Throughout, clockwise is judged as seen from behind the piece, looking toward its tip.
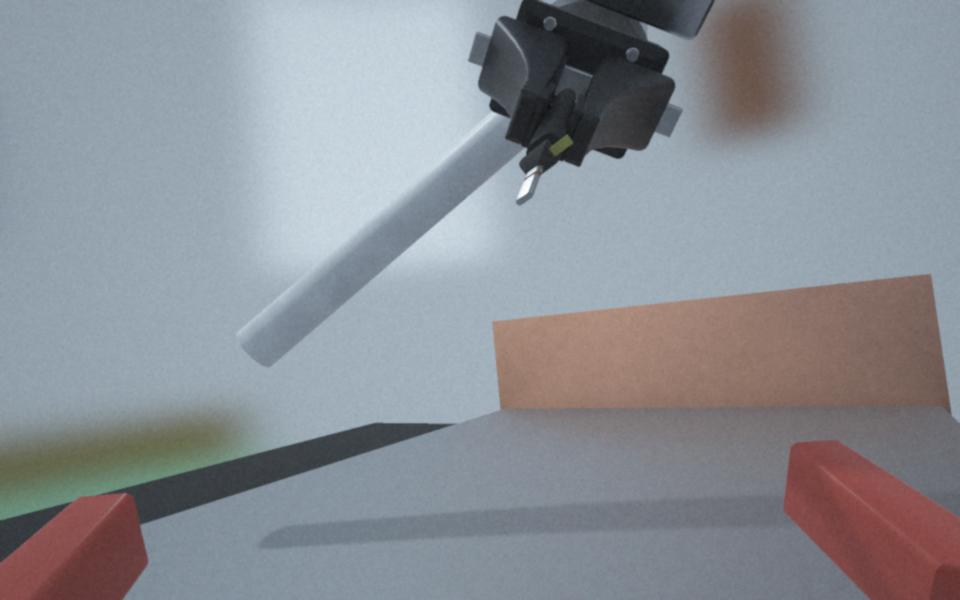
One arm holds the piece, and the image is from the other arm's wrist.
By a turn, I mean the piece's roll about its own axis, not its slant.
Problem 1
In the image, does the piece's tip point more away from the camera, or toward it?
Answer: Toward
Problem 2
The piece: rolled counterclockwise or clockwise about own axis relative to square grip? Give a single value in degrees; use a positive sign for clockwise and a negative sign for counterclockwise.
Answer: -32.0
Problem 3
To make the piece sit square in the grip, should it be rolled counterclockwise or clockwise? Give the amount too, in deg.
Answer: Clockwise, 32.0°
